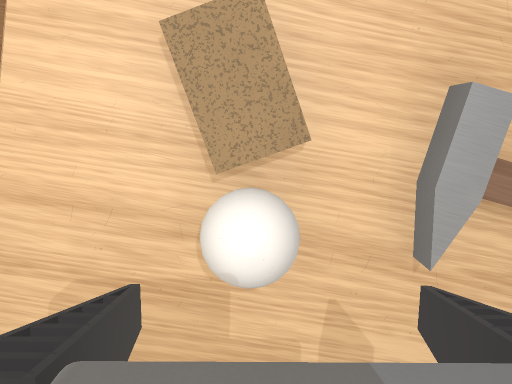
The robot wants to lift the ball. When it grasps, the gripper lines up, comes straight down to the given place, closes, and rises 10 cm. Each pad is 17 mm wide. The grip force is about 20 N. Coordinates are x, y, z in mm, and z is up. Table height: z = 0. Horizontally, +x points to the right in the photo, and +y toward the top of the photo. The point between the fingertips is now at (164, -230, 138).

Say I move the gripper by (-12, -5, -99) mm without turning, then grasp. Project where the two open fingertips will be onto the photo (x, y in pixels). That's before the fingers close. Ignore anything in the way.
(165, 243) and (336, 245)

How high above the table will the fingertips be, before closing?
40 mm

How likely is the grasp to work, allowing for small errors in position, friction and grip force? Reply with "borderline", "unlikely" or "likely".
borderline
